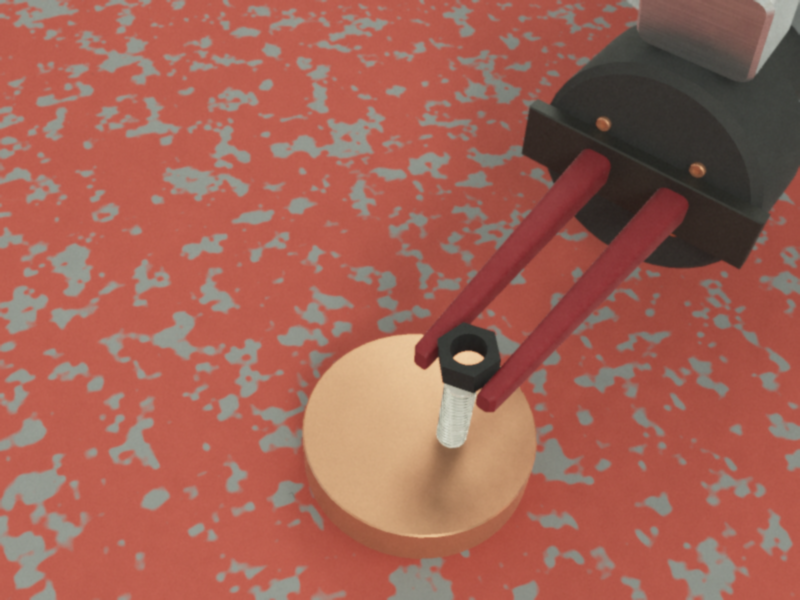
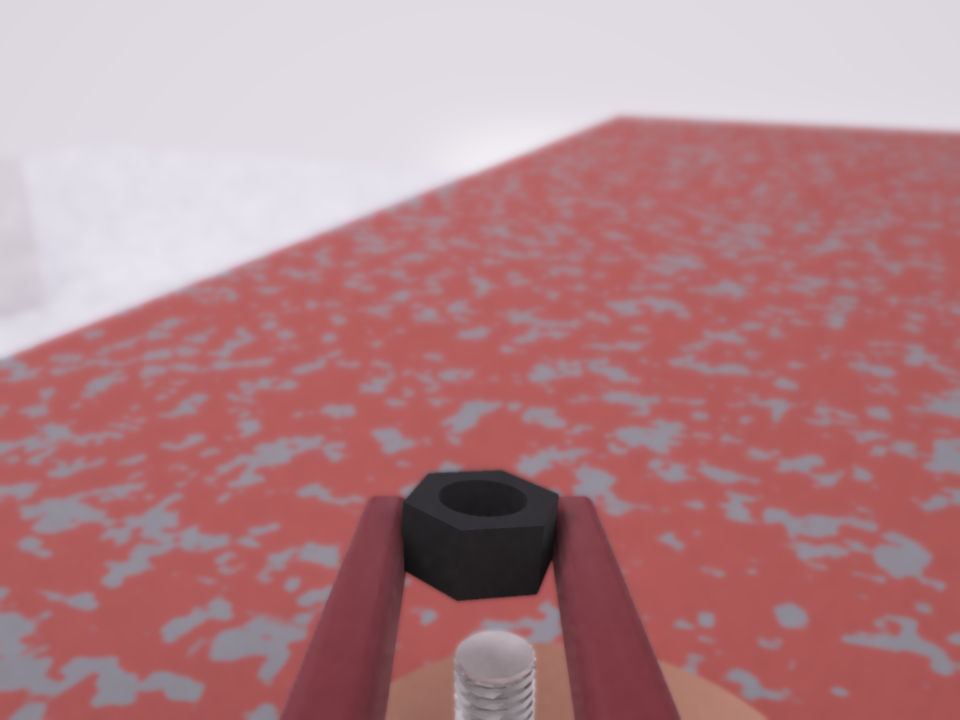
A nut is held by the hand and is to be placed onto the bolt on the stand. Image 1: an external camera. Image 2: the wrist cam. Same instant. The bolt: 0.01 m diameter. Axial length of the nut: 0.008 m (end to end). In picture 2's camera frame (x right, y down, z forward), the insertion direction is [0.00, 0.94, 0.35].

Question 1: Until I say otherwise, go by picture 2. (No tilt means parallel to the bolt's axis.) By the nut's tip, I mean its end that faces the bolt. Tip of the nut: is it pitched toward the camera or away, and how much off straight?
Toward, 5.3°
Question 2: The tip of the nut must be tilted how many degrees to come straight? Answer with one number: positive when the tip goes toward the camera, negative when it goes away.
-5.3°
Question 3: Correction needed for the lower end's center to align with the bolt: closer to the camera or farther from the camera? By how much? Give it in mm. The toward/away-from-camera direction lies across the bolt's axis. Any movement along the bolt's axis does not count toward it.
1.4 mm closer
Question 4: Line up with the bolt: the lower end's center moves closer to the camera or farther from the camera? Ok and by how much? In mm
1.4 mm closer
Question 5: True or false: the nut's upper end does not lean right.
false
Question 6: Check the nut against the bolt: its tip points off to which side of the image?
Left
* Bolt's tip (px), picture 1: [461, 382]
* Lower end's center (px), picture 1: [468, 366]
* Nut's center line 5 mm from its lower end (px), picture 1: [468, 356]
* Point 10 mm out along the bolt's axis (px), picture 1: [465, 362]
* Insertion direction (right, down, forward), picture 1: [-0.05, 0.65, 0.76]
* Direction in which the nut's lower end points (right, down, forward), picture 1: [0.06, 0.62, 0.78]
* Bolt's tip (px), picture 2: [495, 653]
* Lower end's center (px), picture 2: [478, 565]
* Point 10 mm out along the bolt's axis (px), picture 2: [495, 581]
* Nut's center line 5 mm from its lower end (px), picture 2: [480, 525]
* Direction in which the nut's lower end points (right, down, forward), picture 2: [-0.07, 0.96, 0.26]
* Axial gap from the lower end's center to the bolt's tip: 11.3 mm
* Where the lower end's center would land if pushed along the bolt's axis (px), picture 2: [478, 646]
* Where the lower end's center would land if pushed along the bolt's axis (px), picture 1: [464, 389]
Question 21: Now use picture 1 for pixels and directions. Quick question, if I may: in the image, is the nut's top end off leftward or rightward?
It is off 5.8° leftward.
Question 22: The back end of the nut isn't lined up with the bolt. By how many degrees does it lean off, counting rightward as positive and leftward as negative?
-5.8°
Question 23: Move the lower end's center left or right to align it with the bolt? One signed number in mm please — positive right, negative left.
-1.2
